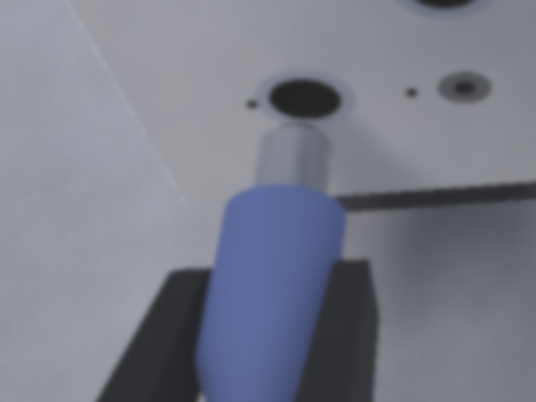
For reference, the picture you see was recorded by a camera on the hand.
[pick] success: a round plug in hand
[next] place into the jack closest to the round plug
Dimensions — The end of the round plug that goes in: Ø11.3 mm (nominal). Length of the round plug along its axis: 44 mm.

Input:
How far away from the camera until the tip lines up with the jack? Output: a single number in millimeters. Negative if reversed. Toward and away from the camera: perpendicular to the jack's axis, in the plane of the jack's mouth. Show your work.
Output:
Tip at [298, 136], jack at [305, 99]
Gap along the axis ≈ 7.9 mm
Pushed straight in, it lands at [303, 95]
Its miss has a component of 4.2 px nearer to the camera
Scale that way ≈ 3.51 px/mm
Offset = 4.2 / 3.51 = 1.2 mm
Answer: 1.2
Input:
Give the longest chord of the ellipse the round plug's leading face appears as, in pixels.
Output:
50 px
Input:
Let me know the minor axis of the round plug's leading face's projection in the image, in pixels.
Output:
27 px
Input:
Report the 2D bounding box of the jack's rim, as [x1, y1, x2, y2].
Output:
[268, 78, 342, 120]
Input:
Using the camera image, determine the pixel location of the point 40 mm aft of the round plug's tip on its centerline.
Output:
[259, 390]
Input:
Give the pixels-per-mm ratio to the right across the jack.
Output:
6.2
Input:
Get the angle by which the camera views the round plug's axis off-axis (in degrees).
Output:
58°
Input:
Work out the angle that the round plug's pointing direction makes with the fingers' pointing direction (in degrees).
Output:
20°
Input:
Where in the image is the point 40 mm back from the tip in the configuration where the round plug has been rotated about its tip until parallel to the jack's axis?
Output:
[265, 390]
